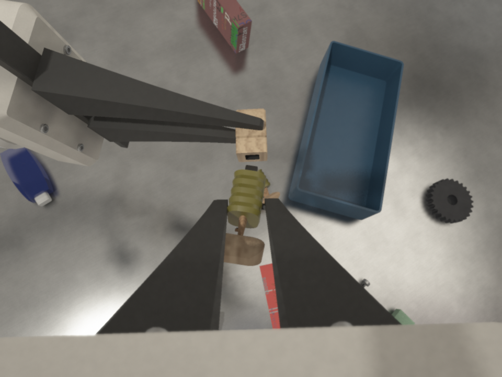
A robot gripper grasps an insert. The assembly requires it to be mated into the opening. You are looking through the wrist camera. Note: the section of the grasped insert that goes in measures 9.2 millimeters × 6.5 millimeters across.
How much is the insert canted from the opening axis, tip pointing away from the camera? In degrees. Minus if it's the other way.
18
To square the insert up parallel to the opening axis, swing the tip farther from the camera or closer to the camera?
Closer
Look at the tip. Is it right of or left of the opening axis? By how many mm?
1 mm left
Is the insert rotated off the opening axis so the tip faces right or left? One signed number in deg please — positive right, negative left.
10
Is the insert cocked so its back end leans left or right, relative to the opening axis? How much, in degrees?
10 degrees left
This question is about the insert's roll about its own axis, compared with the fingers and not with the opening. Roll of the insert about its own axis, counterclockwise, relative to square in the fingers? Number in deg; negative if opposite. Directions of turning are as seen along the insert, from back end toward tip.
-2
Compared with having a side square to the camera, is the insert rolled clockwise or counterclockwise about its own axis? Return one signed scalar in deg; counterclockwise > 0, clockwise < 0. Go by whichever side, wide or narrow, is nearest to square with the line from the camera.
3
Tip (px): (251, 169)
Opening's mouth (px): (252, 157)
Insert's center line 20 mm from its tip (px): (245, 203)
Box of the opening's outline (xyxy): [244, 154, 259, 159]
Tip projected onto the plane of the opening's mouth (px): (251, 156)
